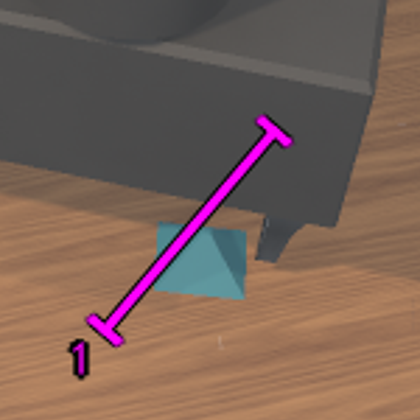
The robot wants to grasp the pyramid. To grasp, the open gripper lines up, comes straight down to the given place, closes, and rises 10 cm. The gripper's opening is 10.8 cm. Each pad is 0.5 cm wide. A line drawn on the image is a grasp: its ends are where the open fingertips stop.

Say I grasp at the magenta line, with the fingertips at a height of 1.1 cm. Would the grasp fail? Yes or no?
Yes
